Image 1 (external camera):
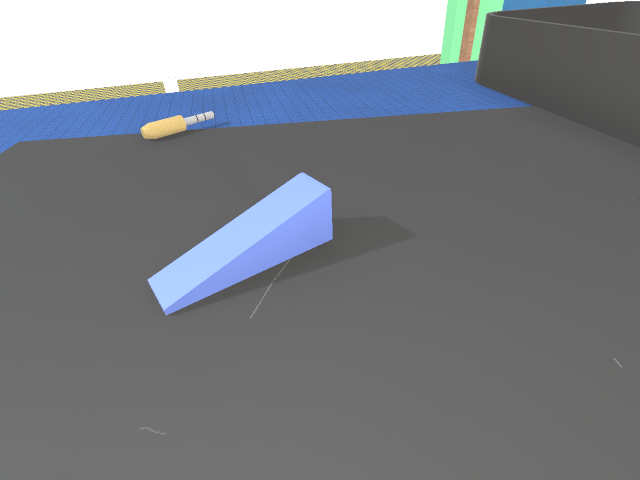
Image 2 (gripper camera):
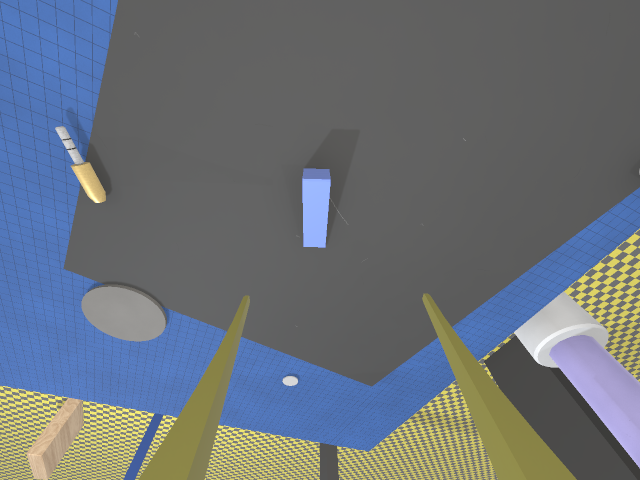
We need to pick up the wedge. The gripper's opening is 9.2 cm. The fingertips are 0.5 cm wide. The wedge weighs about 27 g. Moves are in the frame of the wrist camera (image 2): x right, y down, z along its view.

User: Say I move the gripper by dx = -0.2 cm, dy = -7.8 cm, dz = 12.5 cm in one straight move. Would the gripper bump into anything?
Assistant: Yes

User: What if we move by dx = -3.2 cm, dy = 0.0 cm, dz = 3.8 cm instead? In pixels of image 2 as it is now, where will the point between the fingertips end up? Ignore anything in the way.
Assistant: [285, 285]

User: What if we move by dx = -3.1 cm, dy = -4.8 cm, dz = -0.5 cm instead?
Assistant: [276, 205]

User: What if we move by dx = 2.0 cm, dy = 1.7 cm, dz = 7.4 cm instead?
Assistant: [355, 298]

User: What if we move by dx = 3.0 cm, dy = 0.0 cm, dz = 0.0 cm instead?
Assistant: [393, 297]
